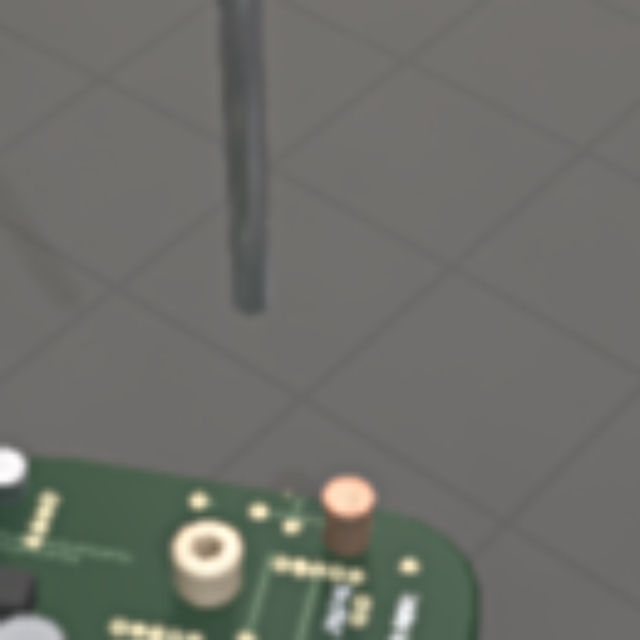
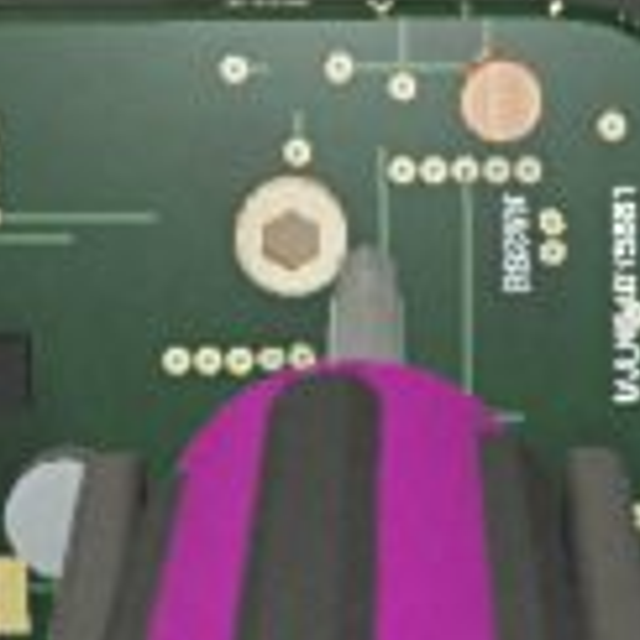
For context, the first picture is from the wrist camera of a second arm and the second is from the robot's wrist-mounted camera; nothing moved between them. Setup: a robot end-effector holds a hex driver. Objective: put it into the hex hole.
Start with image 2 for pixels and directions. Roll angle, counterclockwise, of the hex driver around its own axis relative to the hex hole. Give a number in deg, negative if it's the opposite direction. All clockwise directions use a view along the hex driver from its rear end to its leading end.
0
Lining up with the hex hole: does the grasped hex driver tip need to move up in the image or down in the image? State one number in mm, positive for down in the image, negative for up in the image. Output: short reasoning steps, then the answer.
Leading end at [367, 276], hex hole at [291, 240]
Gap along the axis ≈ 34.7 mm
Pushed straight in, it lands at [365, 212]
Its miss has a component of 28.0 px up in the image
Scale that way ≈ 15.71 px/mm
Offset = 28.0 / 15.71 = 1.8 mm
Answer: 1.8
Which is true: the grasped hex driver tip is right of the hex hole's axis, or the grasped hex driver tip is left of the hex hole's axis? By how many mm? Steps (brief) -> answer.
Leading end at [367, 276], hex hole at [291, 240]
Gap along the axis ≈ 34.7 mm
Pushed straight in, it lands at [365, 212]
Its miss has a component of 74.0 px right
Scale that way ≈ 15.89 px/mm
Offset = 74.0 / 15.89 = 4.7 mm
Answer: Right, 4.7 mm
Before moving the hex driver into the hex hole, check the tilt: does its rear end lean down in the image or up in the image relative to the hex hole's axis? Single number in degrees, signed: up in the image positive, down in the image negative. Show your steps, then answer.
Leading end at [367, 276]
50 mm back along its center line: [360, 433]
If it were straight, that would be at [371, 404]
The difference has a component of 29.1 px down in the image
At about 21.75 px/mm, that's 29.1 / 21.75 = 1.3 mm
Its rear end leans asin(1.3 / 50) = 1° that way, so its leading end points up in the image
Answer: -1
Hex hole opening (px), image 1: [206, 546]
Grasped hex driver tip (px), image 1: [251, 304]
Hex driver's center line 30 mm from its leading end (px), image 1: [242, 54]
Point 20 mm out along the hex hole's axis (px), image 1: [202, 416]
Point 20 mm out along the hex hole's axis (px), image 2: [287, 277]
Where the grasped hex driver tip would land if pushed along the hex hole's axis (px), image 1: [254, 542]
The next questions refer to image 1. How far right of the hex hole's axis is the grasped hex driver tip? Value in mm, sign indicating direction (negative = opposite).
5.0
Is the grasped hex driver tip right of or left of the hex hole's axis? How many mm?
Right, 5.0 mm
